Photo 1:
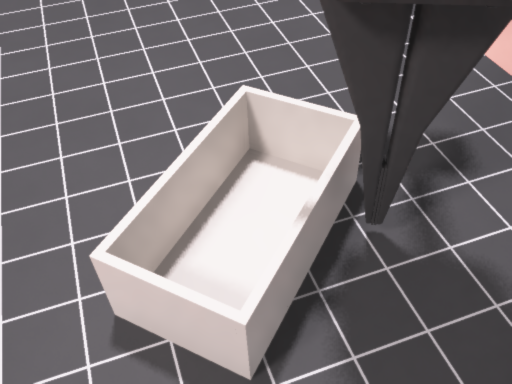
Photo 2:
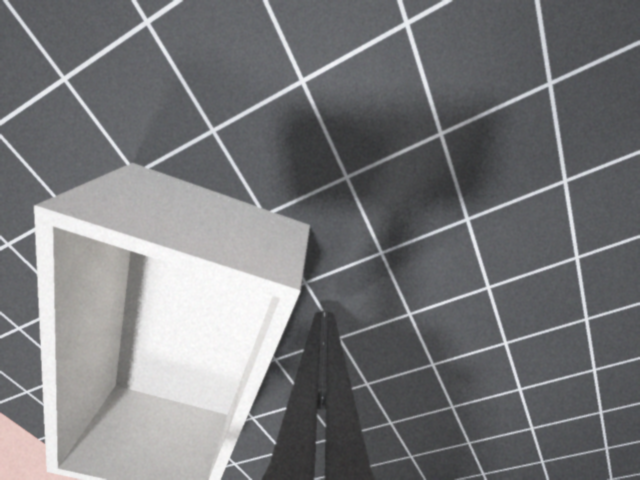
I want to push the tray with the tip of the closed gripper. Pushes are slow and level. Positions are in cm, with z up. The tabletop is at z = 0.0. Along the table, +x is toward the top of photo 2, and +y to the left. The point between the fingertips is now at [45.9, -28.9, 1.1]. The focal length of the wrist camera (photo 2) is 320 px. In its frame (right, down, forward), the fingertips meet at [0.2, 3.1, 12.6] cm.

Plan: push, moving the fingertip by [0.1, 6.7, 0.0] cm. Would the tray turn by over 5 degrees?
Yes
